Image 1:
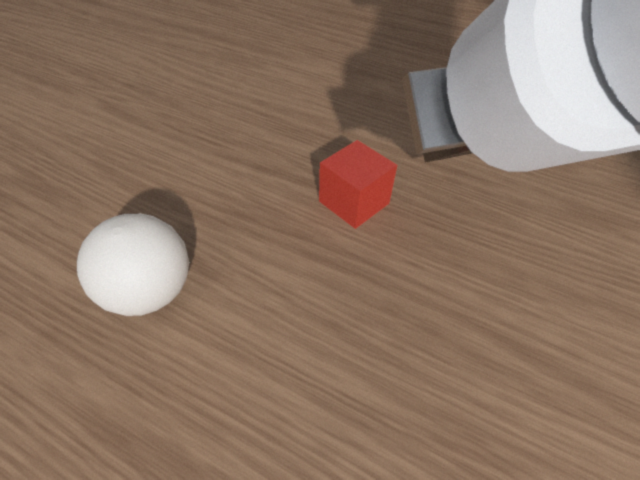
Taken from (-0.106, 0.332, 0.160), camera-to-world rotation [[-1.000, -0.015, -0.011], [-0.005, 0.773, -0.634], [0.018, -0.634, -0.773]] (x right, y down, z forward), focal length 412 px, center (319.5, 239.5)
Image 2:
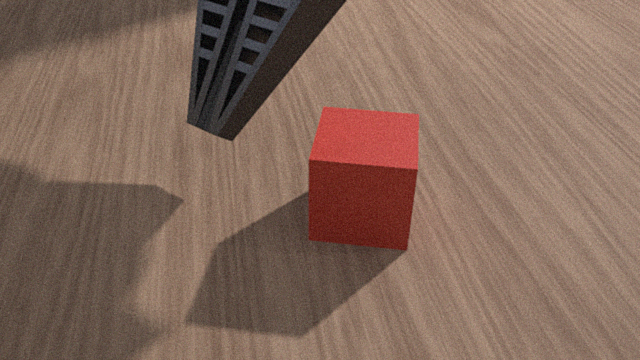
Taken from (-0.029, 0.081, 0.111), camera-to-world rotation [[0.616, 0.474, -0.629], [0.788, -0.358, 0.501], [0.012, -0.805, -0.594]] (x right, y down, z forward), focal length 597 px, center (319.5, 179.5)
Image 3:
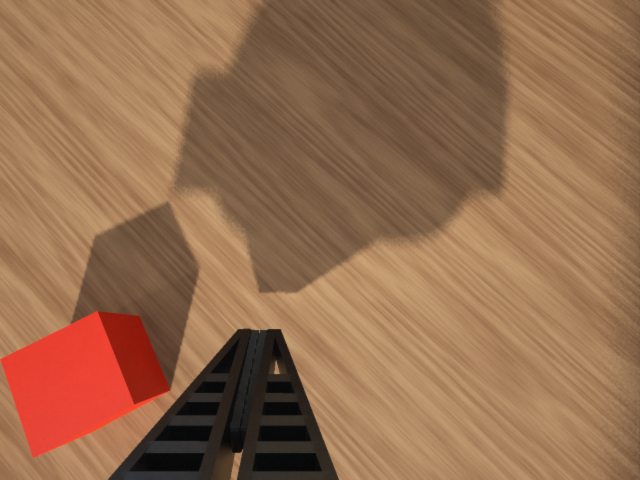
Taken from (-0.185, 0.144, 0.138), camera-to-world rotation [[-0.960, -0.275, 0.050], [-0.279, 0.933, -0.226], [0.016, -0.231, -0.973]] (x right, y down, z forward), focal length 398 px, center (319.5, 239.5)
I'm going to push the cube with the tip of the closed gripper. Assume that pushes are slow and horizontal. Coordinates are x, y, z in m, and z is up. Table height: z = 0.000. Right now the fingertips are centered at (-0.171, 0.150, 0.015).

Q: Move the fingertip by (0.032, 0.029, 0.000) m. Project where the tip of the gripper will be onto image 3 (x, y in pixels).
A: (123, 408)

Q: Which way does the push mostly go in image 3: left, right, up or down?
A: left

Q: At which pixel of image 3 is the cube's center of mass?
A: (94, 376)

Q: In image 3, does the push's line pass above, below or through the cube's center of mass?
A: Below it

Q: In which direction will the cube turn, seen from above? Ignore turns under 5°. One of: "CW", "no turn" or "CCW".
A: CW

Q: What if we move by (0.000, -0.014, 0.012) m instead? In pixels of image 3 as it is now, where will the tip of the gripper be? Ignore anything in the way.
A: (270, 290)
